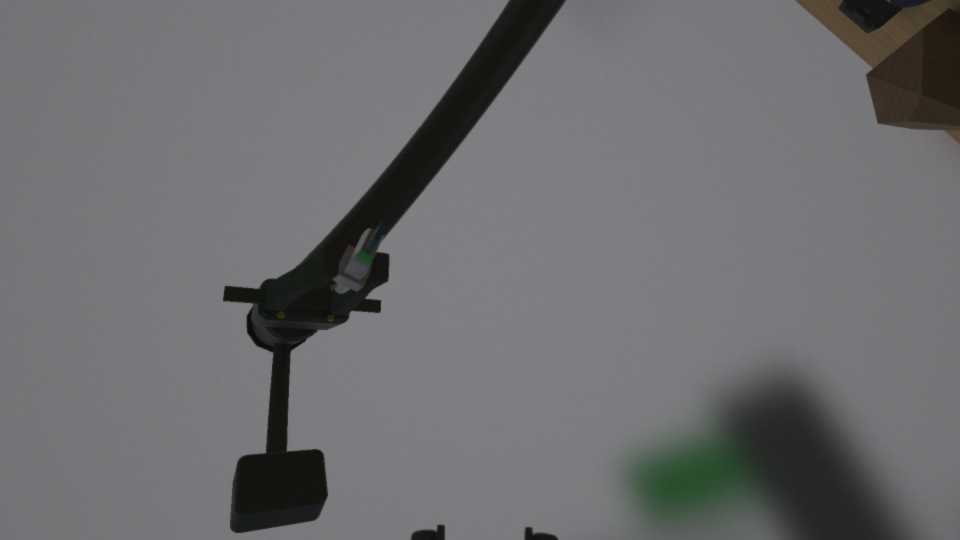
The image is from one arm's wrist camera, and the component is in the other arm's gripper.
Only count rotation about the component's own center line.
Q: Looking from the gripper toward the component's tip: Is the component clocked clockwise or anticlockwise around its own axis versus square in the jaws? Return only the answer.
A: anticlockwise
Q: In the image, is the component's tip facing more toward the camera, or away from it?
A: toward
